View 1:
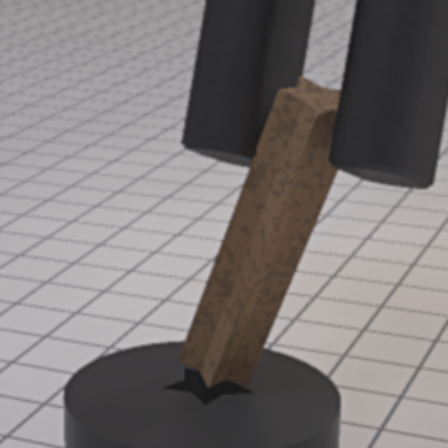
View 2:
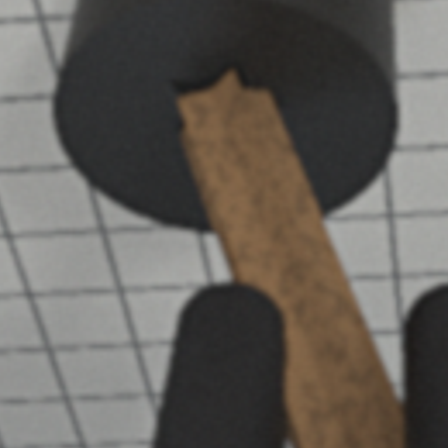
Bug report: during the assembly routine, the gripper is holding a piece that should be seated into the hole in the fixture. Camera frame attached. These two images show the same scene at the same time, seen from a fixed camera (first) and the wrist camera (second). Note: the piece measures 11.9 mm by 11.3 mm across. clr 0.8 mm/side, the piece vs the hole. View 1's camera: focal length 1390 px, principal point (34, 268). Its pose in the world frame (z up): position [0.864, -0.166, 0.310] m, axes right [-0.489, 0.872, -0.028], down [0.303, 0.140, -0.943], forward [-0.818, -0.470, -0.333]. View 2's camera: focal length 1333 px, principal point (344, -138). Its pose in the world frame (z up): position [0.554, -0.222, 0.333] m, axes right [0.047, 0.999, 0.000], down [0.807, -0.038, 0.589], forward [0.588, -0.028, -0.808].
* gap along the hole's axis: 2.2 mm
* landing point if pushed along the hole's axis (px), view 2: (220, 91)
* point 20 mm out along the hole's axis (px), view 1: (210, 266)
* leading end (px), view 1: (214, 366)
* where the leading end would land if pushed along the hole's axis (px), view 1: (214, 379)
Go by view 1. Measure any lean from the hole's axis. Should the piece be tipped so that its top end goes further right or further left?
left
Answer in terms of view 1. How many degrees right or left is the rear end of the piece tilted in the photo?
17° right.
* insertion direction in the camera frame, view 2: [0.00, -0.59, 0.81]
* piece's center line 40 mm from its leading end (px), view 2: (334, 402)
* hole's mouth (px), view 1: (209, 384)
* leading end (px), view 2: (219, 104)
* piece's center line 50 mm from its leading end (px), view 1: (321, 97)
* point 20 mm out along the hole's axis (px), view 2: (209, 236)
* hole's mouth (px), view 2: (223, 104)
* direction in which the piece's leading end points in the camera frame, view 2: [-0.36, -0.62, 0.70]
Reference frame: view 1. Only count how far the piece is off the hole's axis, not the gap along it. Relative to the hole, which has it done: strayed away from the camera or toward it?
away
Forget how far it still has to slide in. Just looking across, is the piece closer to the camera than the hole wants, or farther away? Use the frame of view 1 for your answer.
farther away
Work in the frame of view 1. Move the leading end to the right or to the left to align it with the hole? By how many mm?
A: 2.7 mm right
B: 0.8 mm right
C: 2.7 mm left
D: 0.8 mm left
D
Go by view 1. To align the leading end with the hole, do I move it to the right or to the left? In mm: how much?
left, 0.8 mm
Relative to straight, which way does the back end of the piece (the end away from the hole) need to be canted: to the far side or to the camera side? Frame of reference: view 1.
Far side
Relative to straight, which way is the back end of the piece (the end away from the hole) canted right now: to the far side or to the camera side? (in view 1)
Camera side
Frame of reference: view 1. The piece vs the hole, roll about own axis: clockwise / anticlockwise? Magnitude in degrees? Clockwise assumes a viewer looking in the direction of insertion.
clockwise, 3°
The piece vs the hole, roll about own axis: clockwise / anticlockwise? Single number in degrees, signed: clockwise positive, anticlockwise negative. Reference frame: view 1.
3
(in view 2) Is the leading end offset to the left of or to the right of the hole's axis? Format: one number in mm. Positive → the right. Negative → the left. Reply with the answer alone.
-0.5
